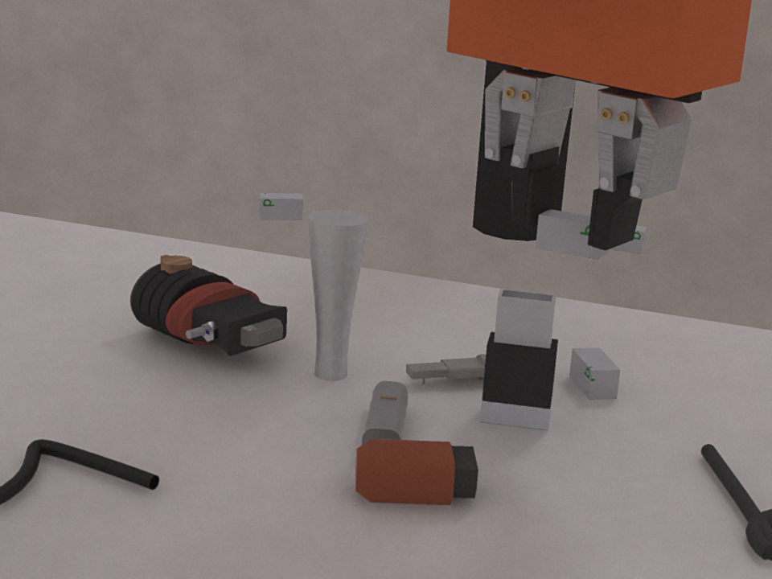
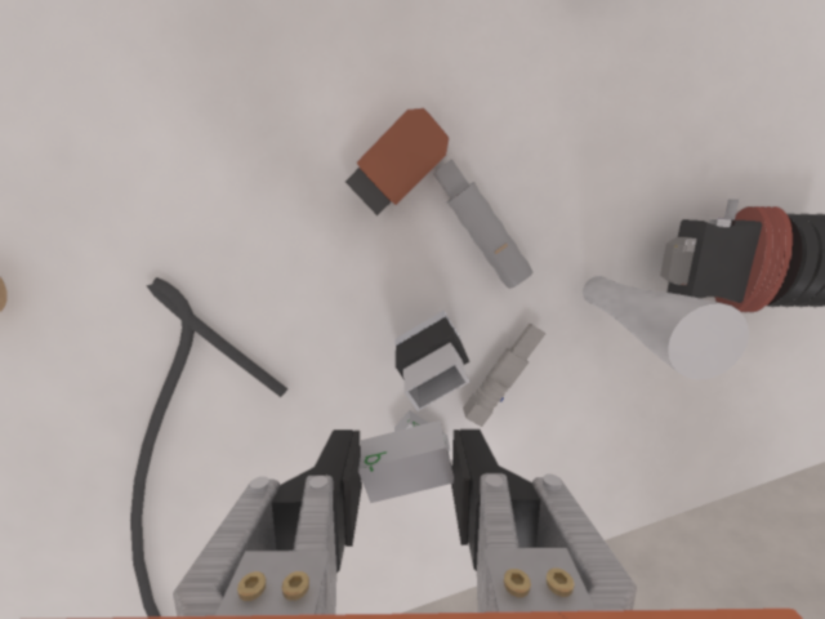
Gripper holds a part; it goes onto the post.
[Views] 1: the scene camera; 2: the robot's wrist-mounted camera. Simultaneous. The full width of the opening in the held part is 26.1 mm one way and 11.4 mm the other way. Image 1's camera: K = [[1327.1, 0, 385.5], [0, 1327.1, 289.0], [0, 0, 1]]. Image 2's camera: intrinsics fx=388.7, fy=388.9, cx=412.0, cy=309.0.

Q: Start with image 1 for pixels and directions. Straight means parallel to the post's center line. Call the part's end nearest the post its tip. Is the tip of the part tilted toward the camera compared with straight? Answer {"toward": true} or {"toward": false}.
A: {"toward": true}

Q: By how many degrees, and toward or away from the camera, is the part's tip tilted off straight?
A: 2.7 degrees, toward the camera.

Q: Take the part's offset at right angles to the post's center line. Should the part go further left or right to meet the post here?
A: left

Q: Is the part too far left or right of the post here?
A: right

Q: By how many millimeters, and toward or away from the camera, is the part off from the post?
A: 2.9 mm away from the camera.

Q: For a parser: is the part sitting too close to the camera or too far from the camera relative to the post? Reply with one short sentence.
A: It is too far from the camera.
